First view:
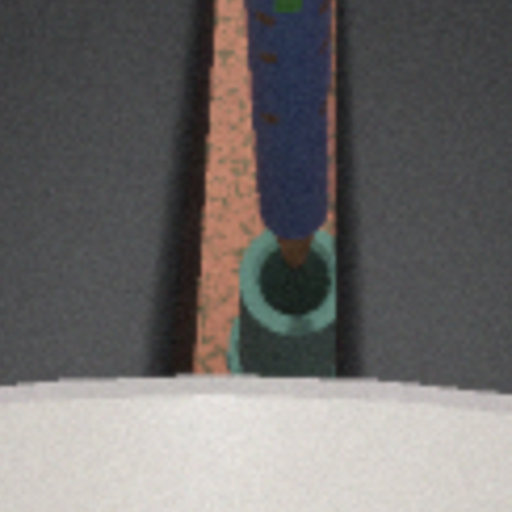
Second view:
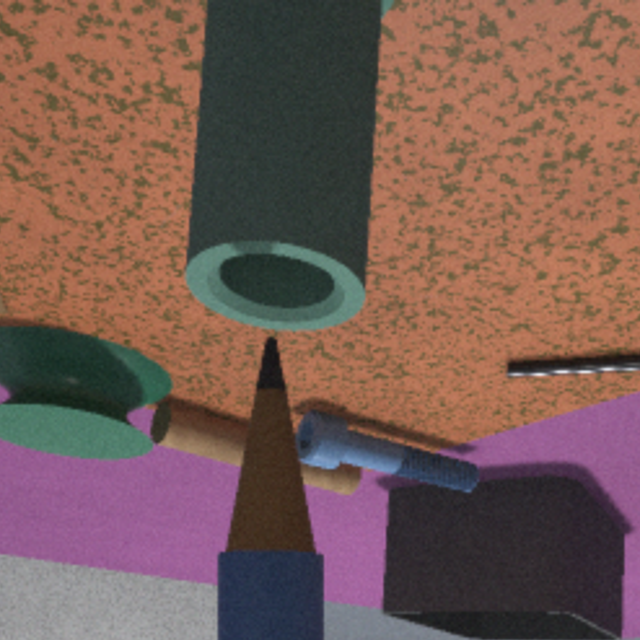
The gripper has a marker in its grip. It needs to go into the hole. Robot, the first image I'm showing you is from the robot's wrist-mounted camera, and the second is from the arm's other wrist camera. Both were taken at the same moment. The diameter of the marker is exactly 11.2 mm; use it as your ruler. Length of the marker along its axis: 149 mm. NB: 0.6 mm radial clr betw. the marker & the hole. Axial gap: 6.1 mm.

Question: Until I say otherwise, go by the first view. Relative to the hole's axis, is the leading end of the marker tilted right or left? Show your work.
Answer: Leading end at (296, 273)
50 mm back along its center line: (291, 110)
If it were straight, that would be at (309, 144)
The difference has a component of 21.9 px left
At about 7.13 px/mm, that's 21.9 / 7.13 = 3.1 mm
Its back end leans asin(3.1 / 50) = 4° that way, so its leading end points right
=> right
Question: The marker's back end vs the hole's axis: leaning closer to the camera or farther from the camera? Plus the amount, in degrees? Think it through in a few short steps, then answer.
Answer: If it were straight, the marker would be seen about 20° from end-on
It's seen about 26° from end-on
Its back end leans 26 - 20 = 6° farther from the camera, so its leading end points closer to the camera
=> 6° farther
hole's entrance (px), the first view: (295, 277)
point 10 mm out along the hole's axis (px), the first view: (297, 255)
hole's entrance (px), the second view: (276, 290)
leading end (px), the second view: (271, 338)
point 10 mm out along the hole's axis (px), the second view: (270, 380)
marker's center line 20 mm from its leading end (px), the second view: (271, 528)
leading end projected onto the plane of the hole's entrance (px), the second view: (274, 284)
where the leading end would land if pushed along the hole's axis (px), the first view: (294, 285)
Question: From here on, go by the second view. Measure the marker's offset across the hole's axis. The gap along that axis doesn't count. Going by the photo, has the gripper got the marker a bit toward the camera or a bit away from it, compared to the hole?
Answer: A bit toward the camera, 1.4 mm.
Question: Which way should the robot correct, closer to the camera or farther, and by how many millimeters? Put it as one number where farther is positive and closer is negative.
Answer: +1.4 mm
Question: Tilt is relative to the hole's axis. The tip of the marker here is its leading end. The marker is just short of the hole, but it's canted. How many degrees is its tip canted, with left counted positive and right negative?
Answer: +4°
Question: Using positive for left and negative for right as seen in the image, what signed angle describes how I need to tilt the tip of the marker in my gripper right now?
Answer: -4°
